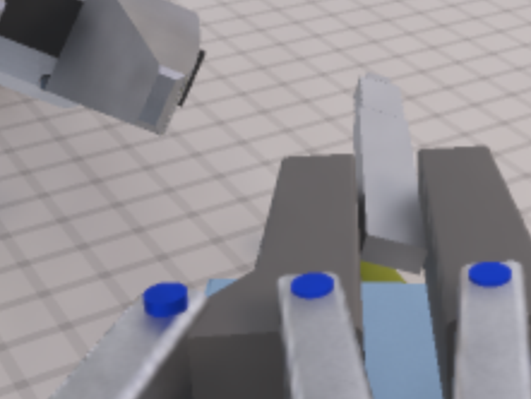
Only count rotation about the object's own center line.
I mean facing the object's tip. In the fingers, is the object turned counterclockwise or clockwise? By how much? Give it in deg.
counterclockwise, 19 degrees
